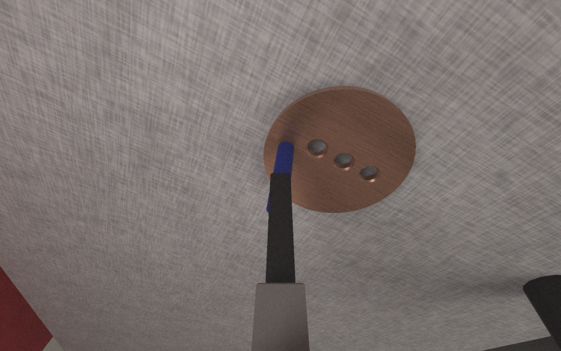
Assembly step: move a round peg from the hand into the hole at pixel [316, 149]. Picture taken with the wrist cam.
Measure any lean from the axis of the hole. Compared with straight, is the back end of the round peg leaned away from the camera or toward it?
Away from the camera

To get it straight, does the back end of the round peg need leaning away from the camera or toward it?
Toward the camera

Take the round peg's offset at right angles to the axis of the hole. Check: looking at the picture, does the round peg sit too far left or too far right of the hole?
Too far left
